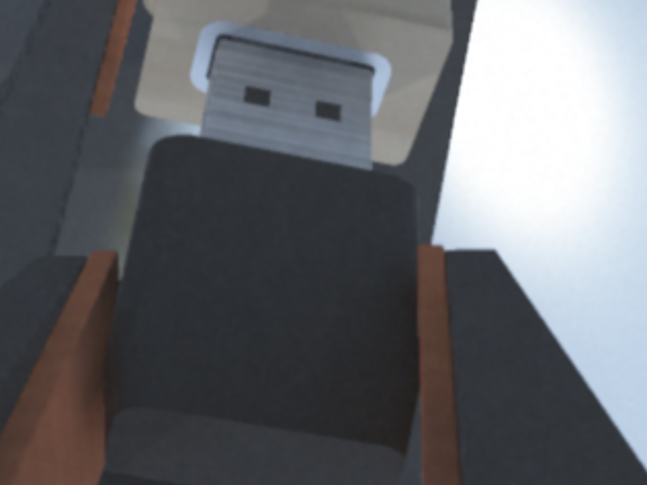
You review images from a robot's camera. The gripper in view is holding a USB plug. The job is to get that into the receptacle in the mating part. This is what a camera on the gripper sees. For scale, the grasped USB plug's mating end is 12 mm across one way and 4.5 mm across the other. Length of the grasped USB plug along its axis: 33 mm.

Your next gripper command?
It's lined up and straight, so guide it straight in.
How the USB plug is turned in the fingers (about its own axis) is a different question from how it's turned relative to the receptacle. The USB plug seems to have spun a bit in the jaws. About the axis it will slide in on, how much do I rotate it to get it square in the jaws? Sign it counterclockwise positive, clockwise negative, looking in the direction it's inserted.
17°
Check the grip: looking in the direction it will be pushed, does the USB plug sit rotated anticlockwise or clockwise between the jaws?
It sits rotated clockwise between the jaws.
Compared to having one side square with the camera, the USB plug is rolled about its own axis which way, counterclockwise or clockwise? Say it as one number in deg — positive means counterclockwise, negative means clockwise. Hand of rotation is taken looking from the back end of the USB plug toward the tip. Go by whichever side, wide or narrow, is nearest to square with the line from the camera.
-9
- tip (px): (290, 74)
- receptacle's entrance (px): (290, 73)
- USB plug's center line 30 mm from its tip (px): (259, 414)
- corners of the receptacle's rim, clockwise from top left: (217, 31), (377, 65), (360, 112), (204, 80)
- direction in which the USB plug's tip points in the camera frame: [0.00, -0.58, 0.82]
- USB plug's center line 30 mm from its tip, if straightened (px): (257, 413)
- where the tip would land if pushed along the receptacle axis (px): (290, 73)
